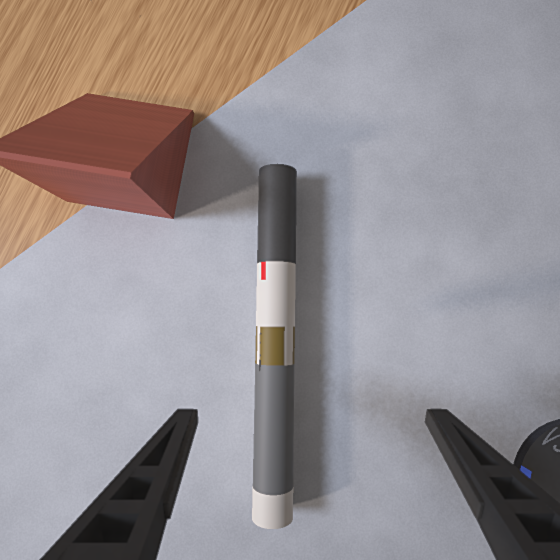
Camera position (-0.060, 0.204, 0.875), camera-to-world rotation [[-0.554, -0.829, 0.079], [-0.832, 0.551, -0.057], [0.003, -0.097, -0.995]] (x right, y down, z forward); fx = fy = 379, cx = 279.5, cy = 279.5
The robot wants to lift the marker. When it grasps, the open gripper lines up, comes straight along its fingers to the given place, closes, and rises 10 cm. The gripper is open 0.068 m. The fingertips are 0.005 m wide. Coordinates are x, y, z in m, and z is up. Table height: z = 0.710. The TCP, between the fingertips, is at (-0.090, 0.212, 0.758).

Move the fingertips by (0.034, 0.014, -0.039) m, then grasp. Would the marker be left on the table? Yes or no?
No

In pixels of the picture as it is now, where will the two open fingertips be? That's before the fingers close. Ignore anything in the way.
(145, 338) and (312, 338)

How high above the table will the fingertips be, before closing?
0.008 m
